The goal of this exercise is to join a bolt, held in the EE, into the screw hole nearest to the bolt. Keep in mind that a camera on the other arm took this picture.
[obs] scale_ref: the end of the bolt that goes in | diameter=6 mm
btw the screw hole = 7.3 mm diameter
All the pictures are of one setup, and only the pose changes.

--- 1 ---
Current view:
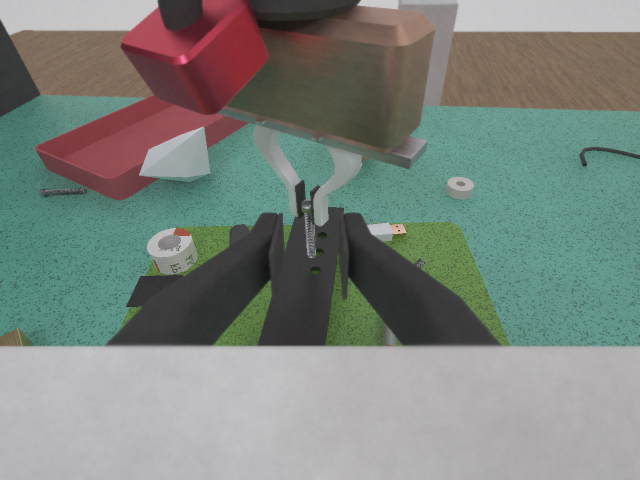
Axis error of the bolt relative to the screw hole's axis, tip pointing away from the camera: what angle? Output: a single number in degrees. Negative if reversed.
0

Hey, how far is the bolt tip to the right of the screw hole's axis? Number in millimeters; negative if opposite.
-1.9

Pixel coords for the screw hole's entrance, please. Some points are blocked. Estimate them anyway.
(315, 270)

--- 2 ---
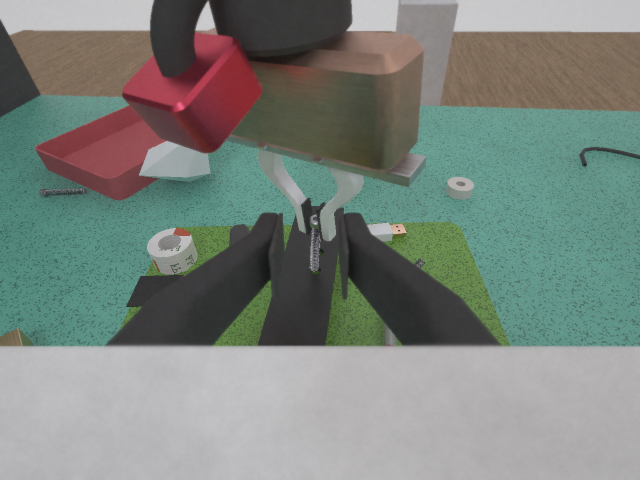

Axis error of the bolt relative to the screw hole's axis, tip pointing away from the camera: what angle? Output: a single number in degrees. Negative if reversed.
0

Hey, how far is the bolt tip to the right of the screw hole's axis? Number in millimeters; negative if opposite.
-1.0

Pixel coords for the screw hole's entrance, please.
(315, 270)

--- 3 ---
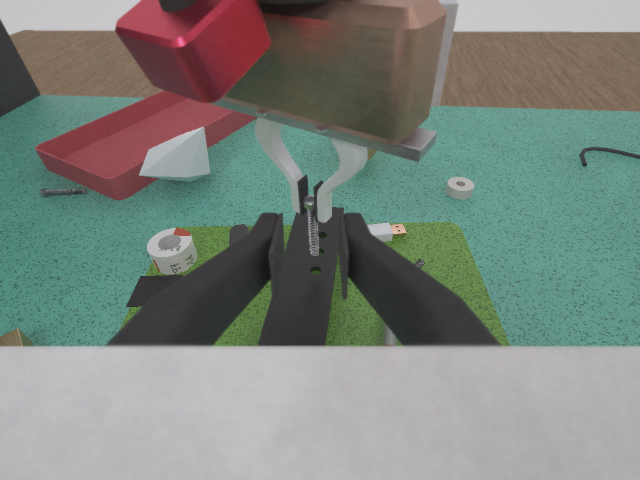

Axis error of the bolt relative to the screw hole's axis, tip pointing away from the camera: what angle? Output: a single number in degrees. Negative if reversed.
0

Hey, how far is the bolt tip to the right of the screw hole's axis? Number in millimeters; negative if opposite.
0.0

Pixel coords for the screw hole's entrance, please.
(315, 270)

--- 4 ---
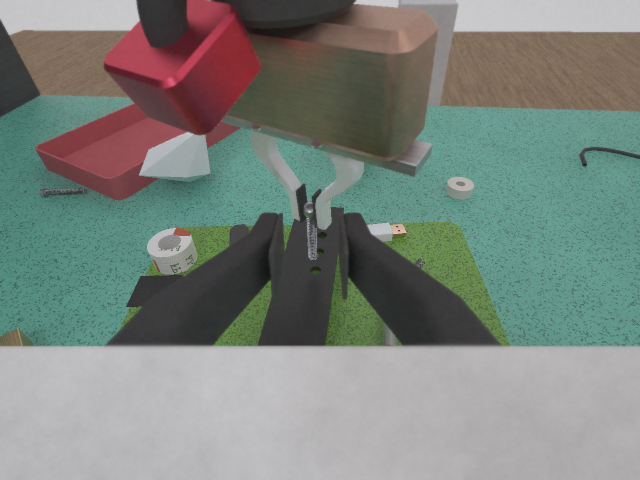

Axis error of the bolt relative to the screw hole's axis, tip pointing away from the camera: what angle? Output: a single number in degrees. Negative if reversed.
3

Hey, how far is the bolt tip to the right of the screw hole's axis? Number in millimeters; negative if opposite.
-1.3

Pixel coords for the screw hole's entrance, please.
(315, 270)

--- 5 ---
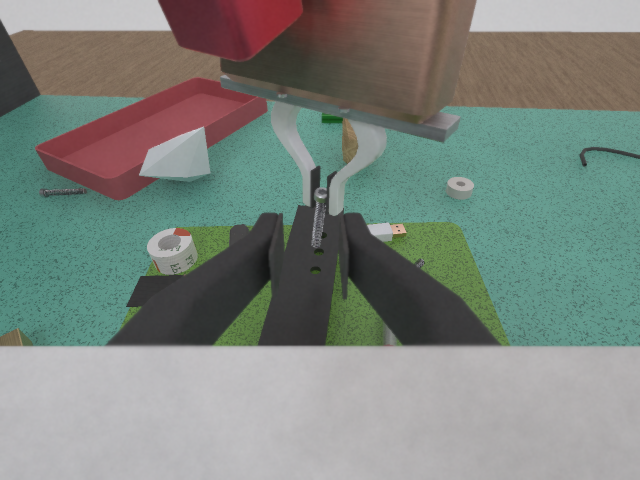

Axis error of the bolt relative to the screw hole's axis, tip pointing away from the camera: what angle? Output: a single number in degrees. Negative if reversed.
5

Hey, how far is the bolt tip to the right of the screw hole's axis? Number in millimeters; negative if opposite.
1.1

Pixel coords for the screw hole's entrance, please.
(315, 270)

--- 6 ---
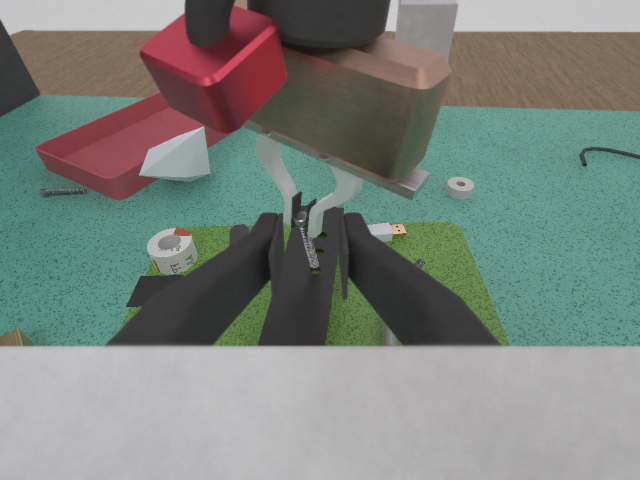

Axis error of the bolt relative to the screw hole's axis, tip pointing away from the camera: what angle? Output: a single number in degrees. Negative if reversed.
0

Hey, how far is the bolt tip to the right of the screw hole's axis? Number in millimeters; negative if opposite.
-0.4

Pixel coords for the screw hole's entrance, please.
(315, 270)
